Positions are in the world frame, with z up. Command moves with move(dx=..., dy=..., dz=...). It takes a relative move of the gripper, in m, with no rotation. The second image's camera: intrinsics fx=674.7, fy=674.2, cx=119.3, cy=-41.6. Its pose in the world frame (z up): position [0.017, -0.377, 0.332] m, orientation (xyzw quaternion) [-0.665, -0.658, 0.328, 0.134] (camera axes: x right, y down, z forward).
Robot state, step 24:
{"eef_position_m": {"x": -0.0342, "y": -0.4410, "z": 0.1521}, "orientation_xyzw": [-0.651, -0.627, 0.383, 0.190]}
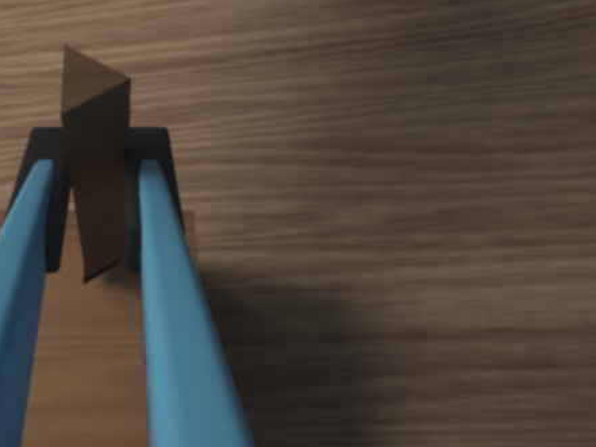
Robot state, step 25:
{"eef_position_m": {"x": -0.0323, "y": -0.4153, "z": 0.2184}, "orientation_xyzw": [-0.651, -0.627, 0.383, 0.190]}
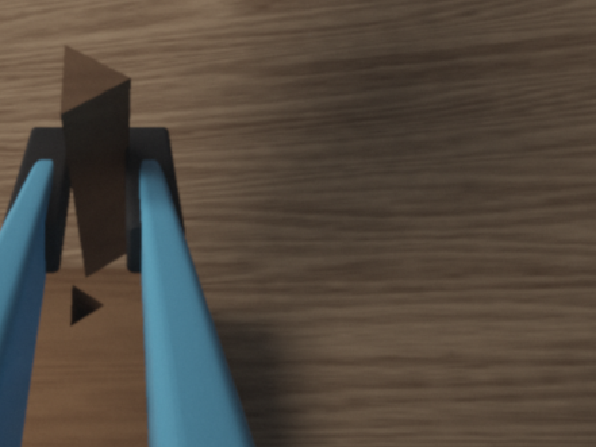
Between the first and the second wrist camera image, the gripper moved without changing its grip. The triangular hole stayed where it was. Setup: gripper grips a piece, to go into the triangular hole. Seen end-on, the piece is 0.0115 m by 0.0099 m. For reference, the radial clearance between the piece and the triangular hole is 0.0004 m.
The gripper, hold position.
move(dx=0.0000, dy=0.0000, dz=0.0000)
